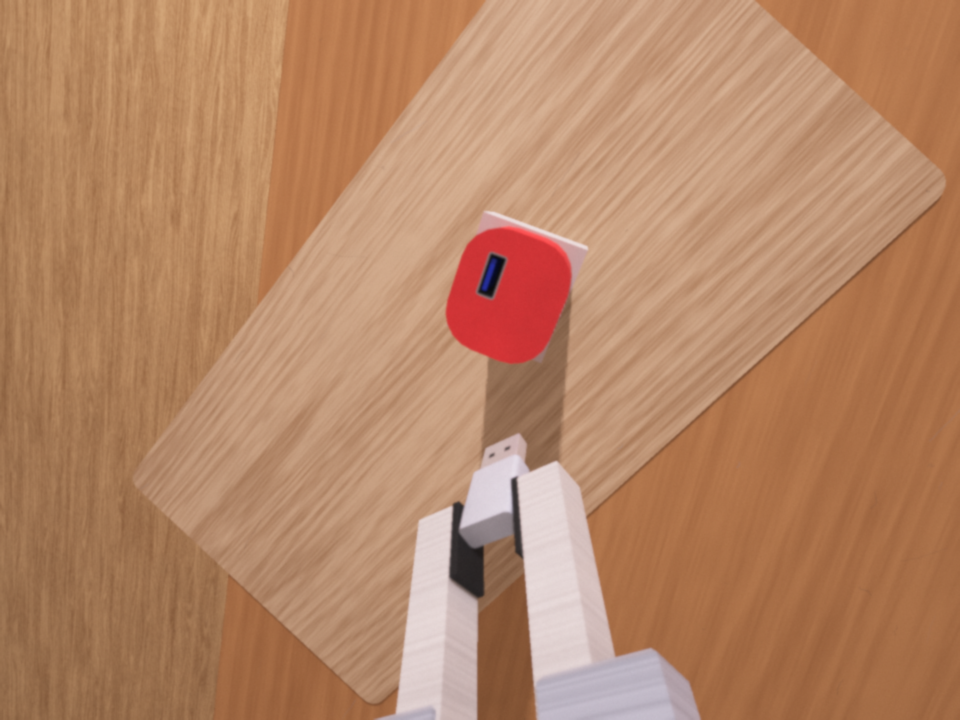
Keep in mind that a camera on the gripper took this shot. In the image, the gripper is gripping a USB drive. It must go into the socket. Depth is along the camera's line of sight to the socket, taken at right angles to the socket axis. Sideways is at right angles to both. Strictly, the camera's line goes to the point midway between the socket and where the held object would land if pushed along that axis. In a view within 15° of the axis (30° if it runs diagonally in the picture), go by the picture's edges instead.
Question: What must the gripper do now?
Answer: Swing the USB drive's back end 5.8° to the left and 6.0° nearer to the camera, pivoting on its tip. Roll it 38.8° anticlockwise, as seen from its back end. Move the USB drive 2.84 cm to the left and 3.98 cm nearer to the camera. Then guide it straight in.
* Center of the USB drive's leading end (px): (506, 446)
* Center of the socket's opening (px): (491, 276)
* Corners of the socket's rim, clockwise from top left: (490, 252), (506, 258), (492, 298), (477, 292)
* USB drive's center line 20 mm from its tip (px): (497, 491)
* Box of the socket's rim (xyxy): [477, 252, 506, 298]
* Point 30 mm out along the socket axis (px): (468, 292)
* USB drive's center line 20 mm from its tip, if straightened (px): (494, 482)
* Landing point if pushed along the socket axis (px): (511, 429)
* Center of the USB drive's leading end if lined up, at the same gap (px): (483, 281)
